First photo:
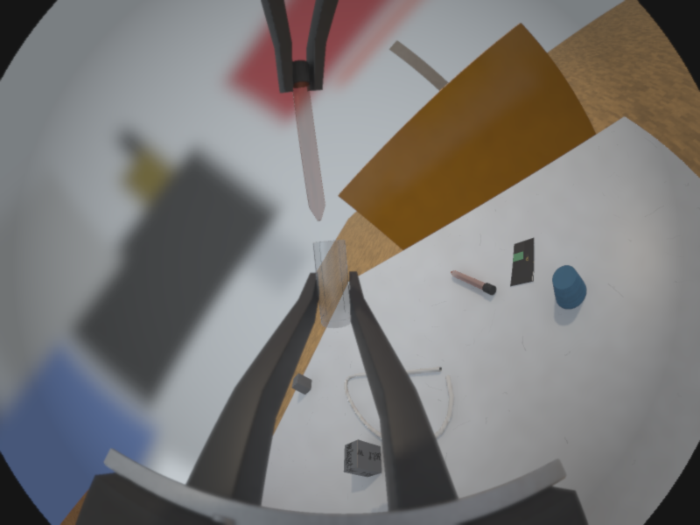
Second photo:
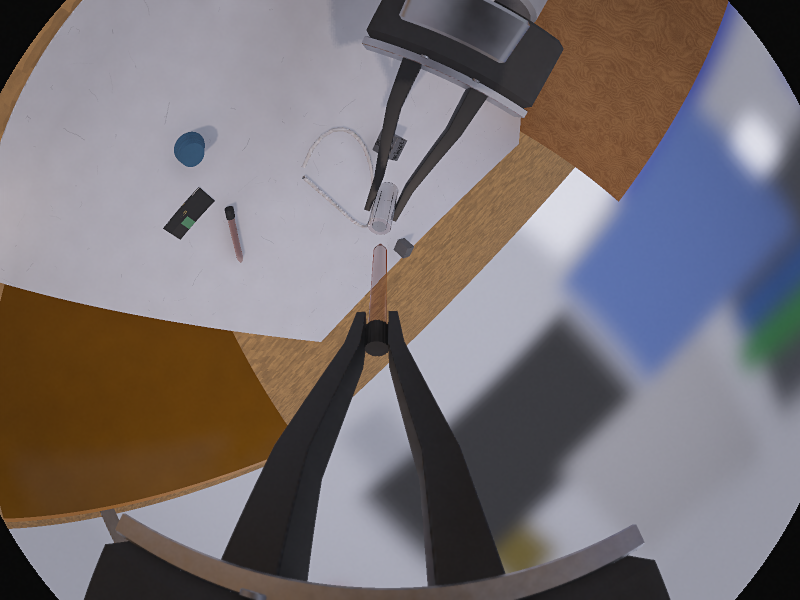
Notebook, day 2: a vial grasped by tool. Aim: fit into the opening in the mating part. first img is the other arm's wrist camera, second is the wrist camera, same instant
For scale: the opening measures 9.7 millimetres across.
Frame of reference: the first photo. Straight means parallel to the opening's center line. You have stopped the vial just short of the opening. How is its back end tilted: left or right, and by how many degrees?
Left, 4°
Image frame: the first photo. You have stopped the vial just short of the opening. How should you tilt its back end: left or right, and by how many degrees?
Right, 4°
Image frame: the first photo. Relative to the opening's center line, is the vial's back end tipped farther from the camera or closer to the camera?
closer
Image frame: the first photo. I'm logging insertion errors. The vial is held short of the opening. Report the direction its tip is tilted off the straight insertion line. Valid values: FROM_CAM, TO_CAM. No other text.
FROM_CAM
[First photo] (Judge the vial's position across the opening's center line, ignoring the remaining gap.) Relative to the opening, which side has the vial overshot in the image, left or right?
Left
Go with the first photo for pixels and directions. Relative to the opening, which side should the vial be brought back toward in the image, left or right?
Right
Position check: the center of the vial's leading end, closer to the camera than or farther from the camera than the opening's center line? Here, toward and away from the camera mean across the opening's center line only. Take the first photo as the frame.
farther
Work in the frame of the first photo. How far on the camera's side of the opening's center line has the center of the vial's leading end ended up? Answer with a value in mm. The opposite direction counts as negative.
-5.0
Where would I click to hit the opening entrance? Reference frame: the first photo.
x=328, y=240
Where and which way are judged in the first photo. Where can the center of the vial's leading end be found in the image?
x=319, y=220
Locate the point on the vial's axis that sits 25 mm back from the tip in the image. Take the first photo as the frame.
x=312, y=172
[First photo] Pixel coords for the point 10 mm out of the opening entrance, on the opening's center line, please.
x=327, y=220
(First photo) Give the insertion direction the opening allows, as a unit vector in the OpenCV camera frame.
[0.09, 0.99, 0.10]
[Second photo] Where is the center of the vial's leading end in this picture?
x=380, y=244
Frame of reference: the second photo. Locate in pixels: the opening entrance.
x=379, y=226
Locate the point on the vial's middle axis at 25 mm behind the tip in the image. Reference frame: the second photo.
x=379, y=266
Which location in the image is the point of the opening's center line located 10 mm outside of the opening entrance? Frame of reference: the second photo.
x=376, y=237
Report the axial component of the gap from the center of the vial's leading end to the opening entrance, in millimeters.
11.1
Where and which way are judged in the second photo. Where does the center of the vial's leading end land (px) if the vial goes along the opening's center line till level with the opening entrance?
x=383, y=233
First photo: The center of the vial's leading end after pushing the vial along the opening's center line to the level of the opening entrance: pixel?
x=321, y=241
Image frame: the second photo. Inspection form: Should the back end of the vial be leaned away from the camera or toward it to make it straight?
The back end should be leaned 17° away from the camera.
